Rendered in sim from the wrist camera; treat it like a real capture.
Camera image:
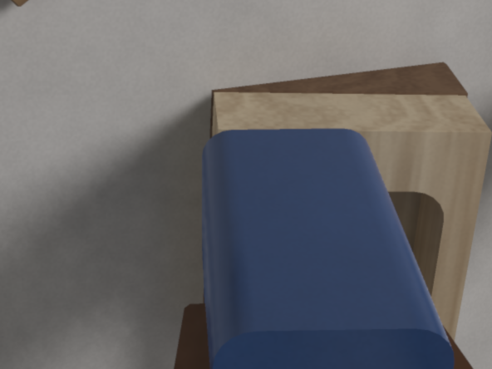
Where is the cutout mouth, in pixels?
(354, 263)
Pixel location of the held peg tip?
(284, 202)
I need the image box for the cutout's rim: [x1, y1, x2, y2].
[266, 190, 448, 330]
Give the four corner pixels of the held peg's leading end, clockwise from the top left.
(201, 130), (372, 127), (360, 268), (202, 271)
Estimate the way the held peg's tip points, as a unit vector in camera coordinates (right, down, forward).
[-0.02, -0.40, 0.92]
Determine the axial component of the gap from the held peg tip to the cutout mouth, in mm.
4.0 mm
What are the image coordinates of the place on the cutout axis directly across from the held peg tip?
(358, 274)
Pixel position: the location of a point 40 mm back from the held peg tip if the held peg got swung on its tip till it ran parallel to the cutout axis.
(314, 336)
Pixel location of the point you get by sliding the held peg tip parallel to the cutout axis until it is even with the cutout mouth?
(281, 191)
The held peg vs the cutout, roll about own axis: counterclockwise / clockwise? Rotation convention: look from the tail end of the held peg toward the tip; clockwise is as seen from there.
counterclockwise
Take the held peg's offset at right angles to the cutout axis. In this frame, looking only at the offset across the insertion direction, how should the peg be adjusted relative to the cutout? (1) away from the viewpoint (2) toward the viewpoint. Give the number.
1
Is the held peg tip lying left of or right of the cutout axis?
left
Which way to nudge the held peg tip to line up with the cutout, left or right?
right
